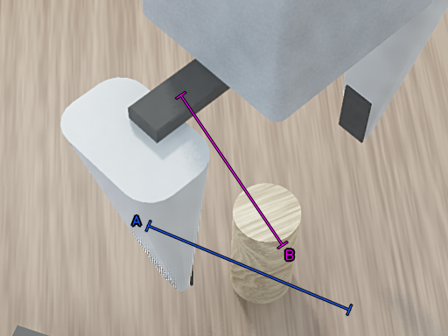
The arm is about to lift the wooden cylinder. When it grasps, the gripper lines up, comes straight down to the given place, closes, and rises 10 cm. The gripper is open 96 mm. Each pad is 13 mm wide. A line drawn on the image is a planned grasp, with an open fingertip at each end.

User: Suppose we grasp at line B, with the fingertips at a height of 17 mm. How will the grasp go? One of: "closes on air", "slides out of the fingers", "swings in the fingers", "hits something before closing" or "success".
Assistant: hits something before closing
